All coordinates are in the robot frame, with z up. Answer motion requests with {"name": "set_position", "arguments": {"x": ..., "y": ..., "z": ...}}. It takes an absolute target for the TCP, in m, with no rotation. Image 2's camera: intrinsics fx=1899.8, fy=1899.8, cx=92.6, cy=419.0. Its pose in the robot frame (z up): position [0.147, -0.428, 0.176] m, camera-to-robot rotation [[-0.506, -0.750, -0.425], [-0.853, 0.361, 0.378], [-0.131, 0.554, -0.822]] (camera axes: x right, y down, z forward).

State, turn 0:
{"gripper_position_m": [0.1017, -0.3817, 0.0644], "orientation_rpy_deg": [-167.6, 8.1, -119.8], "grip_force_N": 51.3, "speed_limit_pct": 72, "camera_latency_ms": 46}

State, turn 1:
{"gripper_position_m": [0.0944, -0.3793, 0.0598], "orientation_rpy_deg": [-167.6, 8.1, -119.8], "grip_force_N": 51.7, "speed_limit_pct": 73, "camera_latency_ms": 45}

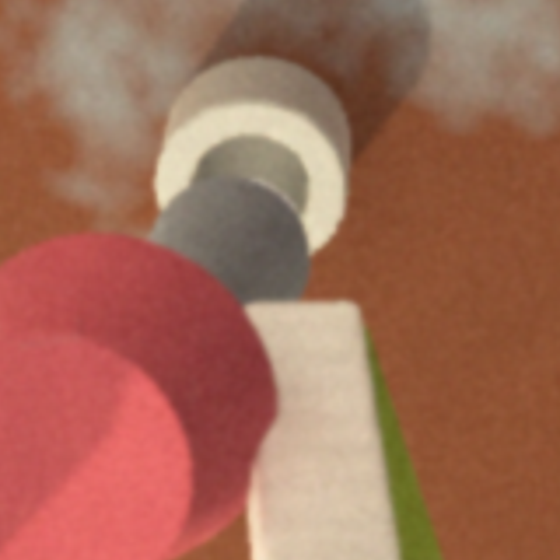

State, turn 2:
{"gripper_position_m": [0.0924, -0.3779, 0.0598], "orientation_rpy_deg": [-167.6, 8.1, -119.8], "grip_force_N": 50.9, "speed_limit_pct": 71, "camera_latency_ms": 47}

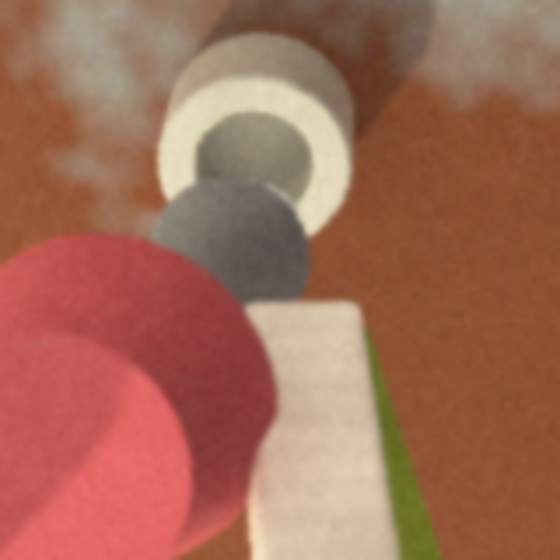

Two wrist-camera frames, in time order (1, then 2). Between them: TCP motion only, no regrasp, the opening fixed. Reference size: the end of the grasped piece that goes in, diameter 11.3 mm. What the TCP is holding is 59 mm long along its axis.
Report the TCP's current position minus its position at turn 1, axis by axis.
[-0.0020, 0.0014, 0.0000]

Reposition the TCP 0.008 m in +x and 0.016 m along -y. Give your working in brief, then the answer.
Now at [0.0924, -0.3779, 0.0598]
Move by [0.0080, -0.0160, 0.0000]
x: 0.0924 + 0.0080 = 0.1004
y: -0.3779 - 0.0160 = -0.3939
z: 0.0598 + 0.0000 = 0.0598
So: {"name": "set_position", "arguments": {"x": 0.1004, "y": -0.3939, "z": 0.0598}}

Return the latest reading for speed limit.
71%
